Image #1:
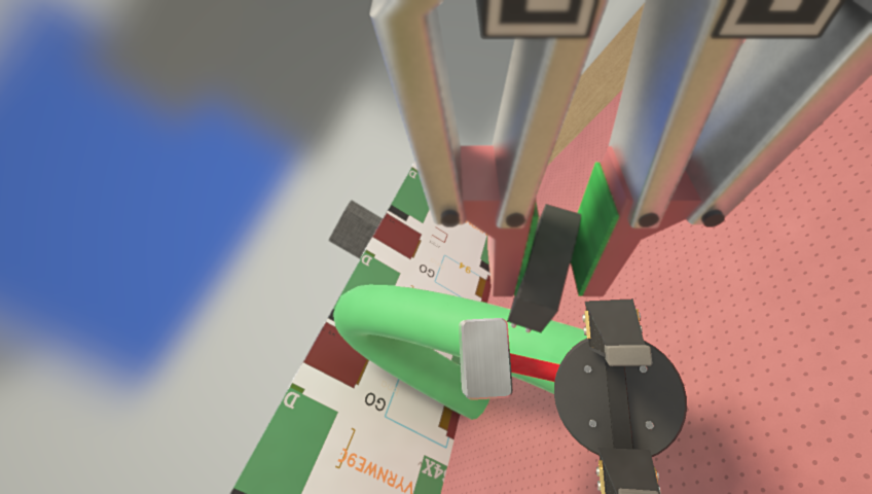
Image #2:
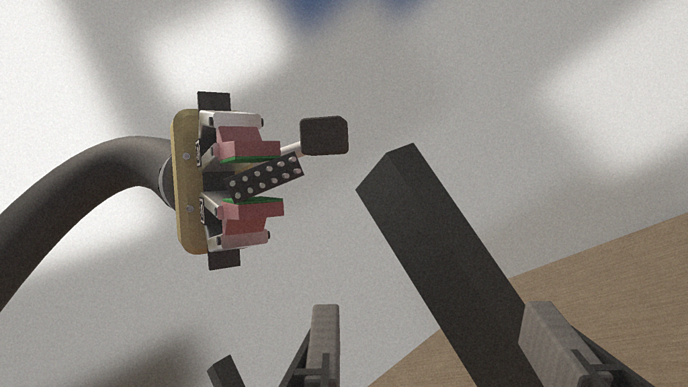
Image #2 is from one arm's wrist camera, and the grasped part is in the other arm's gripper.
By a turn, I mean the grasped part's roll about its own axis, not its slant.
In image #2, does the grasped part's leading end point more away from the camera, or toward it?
toward
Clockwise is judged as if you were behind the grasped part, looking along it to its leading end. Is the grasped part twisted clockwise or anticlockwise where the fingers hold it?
clockwise
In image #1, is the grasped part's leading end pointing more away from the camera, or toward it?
away
